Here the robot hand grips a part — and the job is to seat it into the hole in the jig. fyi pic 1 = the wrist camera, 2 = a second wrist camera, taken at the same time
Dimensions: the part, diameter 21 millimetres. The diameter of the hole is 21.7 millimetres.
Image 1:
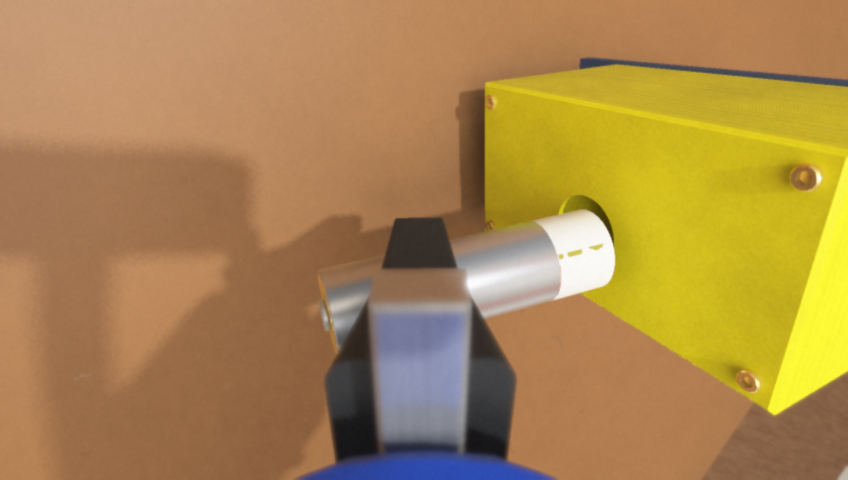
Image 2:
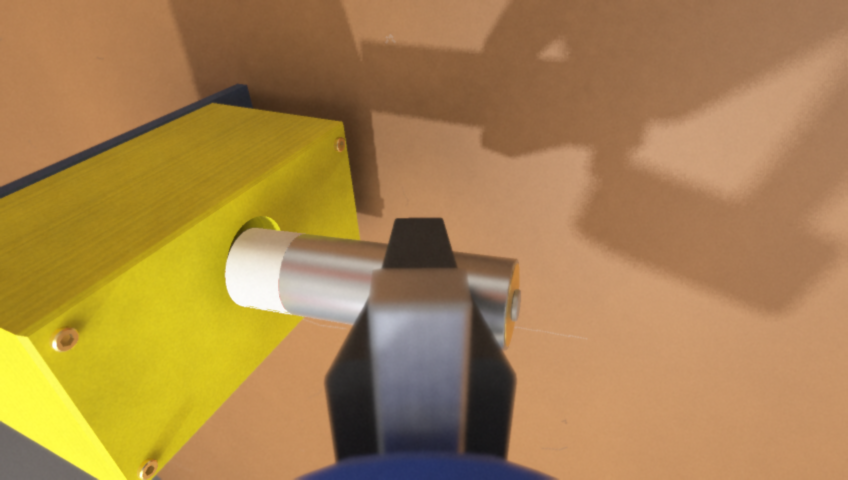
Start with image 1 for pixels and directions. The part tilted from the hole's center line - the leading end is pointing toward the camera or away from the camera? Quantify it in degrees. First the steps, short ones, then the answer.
If it were straight, the part would be seen about 50° from end-on
It's seen about 57° from end-on
Its rear end leans 57 - 50 = 7° away from the camera, so its leading end points toward the camera
So: toward, 7°
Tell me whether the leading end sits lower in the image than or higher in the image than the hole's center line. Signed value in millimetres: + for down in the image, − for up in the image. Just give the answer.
4.2
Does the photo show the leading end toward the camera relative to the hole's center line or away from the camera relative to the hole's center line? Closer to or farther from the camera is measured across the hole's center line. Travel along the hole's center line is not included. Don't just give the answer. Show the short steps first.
Image 1: leading end at (589,248), hole at (583,233)
Image 2: leading end at (250,266), hole at (256,254)
Let g be the gap along the axis, d the offset away from image 1's camera, and s the offset downward in image 1
s ≈ 4.2 mm
In image 1 it looks -0.2 mm out along the axis: 0.76 g + 0.65 d - 0.01 s = -0.2
In image 2 it looks 3.7 mm across the axis (down is positive): -0.98 d - 0.19 s = 3.7
Solving: g = 3.7 mm, d = -4.6 mm
So: toward
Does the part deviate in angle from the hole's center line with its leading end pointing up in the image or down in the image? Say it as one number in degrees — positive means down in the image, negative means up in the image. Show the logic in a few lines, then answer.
Leading end at (589,248)
50 mm back along its center line: (410,293)
If it were straight, that would be at (421,302)
The difference has a component of 11.1 px up in the image
At about 4.34 px/mm, that's 11.1 / 4.34 = 2.6 mm
Its rear end leans asin(2.6 / 50) = 3° that way, so its leading end points down in the image
So: 3
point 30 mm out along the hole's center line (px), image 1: (493,260)
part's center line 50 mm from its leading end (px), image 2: (429,292)
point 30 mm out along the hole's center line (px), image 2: (346,279)
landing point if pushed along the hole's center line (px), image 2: (240,263)
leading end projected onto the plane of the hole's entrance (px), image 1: (600,244)
